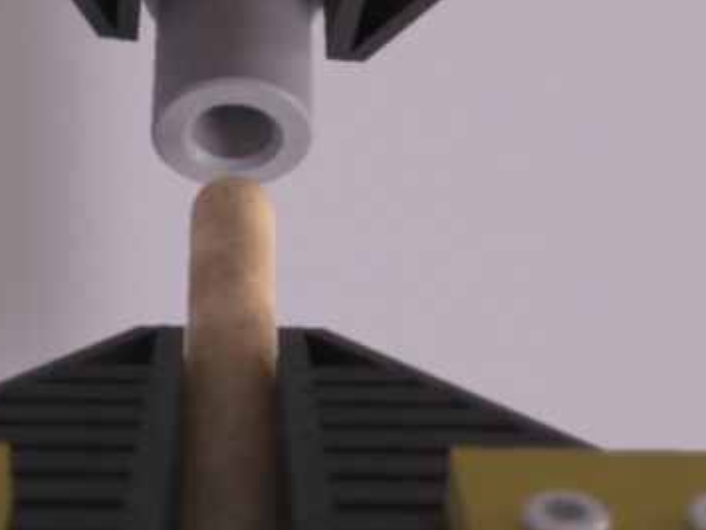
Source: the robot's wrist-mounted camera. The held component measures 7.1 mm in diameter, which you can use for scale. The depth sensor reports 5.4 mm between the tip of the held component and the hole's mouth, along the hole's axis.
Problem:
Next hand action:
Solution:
It's lined up and straight, so push it straight in.
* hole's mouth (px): (232, 138)
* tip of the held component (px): (232, 185)
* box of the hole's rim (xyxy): [191, 110, 274, 165]
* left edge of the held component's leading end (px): (213, 185)
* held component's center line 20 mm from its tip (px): (230, 380)
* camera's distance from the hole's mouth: 14.4 cm
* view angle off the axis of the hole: 48°
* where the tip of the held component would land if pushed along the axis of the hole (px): (233, 138)
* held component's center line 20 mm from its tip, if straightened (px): (231, 380)
